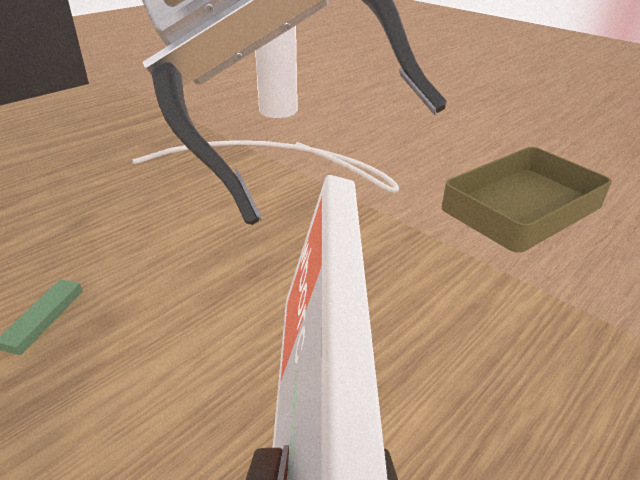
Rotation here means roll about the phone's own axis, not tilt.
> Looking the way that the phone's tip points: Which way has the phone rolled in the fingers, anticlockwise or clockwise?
Clockwise
